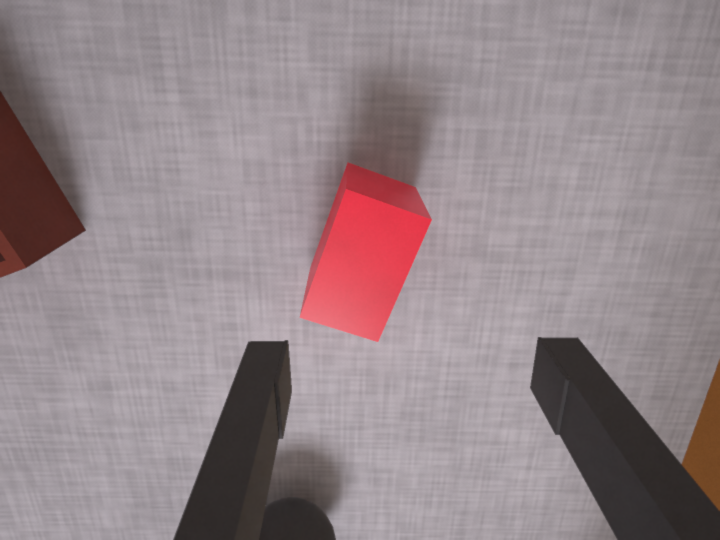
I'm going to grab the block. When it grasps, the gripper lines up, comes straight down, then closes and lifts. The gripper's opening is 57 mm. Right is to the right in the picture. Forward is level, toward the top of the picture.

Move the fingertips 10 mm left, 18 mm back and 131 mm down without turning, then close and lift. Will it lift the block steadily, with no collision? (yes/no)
yes

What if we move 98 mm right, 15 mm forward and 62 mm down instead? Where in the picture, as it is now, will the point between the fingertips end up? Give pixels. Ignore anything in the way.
[680, 222]

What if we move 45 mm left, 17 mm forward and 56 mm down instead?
[258, 223]

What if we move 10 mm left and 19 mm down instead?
[367, 325]

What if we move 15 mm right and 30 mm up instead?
[513, 456]
